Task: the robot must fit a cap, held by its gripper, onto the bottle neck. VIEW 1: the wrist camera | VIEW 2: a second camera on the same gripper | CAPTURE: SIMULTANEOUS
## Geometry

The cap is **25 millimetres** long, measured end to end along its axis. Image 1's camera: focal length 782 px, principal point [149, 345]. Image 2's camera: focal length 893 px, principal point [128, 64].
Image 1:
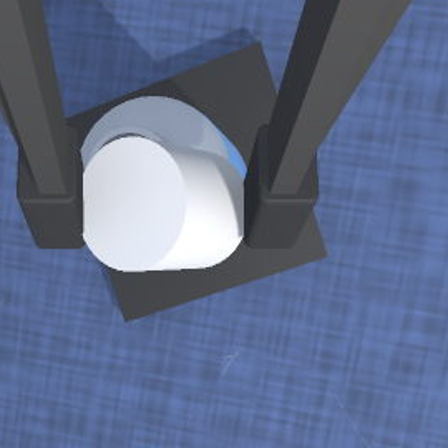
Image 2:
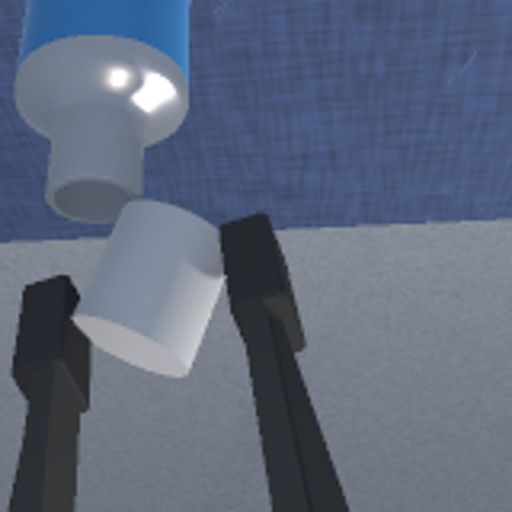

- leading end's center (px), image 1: [197, 210]
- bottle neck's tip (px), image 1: [129, 171]
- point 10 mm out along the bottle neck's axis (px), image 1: [117, 168]
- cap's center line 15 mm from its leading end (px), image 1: [158, 207]
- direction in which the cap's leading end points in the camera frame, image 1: [0.54, -0.11, 0.83]
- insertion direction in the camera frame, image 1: [0.20, -0.15, 0.97]
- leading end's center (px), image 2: [178, 231]
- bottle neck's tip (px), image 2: [93, 201]
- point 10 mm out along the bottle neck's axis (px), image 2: [89, 246]
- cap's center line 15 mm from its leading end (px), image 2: [149, 299]
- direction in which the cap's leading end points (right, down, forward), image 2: [0.40, -0.78, 0.49]
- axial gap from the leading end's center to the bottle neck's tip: 4.4 mm
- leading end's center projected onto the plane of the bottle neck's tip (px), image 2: [178, 211]
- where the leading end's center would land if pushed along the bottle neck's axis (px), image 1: [200, 210]

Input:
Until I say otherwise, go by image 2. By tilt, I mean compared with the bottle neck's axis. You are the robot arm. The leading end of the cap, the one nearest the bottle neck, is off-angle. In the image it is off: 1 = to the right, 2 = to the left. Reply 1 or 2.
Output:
1

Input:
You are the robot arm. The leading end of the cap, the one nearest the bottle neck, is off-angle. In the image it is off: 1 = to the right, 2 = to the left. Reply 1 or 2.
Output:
1

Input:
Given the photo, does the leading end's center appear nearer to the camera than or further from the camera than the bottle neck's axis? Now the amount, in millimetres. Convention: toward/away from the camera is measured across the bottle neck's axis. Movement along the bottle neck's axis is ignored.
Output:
2.4 mm further

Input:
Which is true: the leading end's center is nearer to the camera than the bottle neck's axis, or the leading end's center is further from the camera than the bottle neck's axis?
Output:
further

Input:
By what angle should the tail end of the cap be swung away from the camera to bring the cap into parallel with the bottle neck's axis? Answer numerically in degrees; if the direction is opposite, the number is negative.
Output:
-6

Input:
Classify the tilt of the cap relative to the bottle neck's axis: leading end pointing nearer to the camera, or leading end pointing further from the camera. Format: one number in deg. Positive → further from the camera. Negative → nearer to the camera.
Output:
-6
